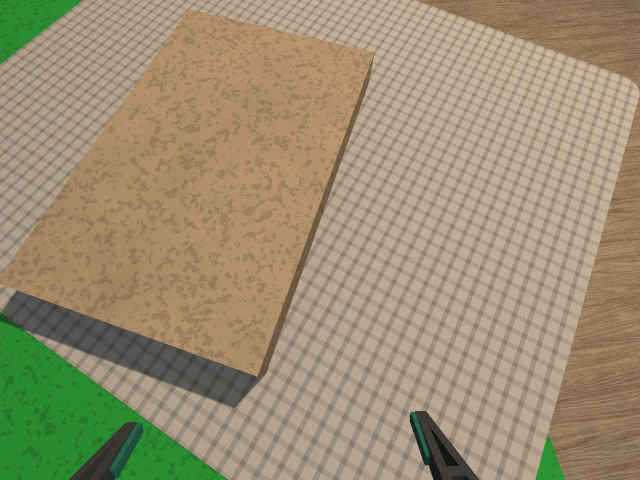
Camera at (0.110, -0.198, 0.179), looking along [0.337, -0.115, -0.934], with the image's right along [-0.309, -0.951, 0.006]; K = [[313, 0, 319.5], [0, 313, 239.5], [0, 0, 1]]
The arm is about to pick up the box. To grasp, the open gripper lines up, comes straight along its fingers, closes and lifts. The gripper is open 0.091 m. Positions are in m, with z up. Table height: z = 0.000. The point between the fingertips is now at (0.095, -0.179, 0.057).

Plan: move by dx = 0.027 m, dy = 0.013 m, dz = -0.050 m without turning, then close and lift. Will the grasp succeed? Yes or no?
No

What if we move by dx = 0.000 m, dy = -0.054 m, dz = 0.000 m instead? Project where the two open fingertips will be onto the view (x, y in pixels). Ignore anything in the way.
(295, 373) and (544, 364)

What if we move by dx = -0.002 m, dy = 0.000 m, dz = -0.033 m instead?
(183, 415) and (390, 407)

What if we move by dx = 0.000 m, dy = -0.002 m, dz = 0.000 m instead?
(149, 424) and (415, 413)

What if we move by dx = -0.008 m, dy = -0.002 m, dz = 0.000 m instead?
(151, 451) and (424, 440)

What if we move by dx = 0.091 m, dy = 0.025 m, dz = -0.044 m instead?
(119, 248) and (282, 244)
